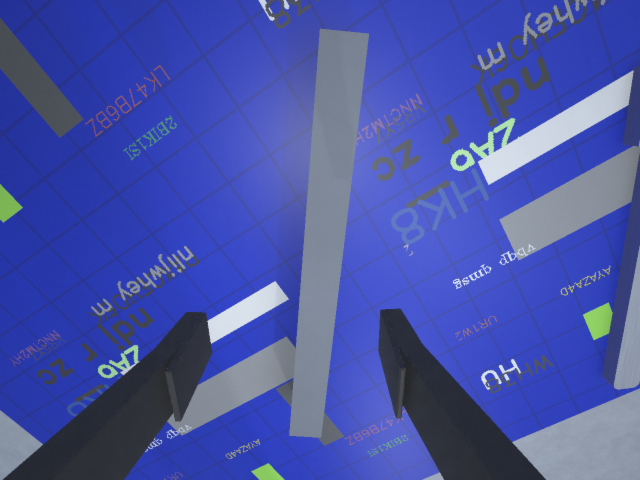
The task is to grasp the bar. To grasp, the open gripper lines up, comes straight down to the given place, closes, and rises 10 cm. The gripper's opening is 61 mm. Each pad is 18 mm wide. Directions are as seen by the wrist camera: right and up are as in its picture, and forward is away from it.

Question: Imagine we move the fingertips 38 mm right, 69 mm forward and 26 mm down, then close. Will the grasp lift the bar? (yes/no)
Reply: no

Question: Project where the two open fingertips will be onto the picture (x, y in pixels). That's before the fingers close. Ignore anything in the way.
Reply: [316, 344] and [423, 342]

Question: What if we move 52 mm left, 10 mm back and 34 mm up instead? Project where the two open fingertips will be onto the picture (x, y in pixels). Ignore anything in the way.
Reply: [41, 239] and [226, 236]

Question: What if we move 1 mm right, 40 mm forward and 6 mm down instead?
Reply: [239, 321] and [366, 319]

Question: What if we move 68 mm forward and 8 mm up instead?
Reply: [249, 285] and [356, 283]

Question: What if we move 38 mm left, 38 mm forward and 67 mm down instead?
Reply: [156, 452] and [284, 450]

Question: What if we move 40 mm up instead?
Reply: [209, 222] and [379, 220]

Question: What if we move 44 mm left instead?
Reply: [87, 332] and [256, 330]

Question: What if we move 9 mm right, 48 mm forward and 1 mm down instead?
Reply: [258, 308] and [379, 306]
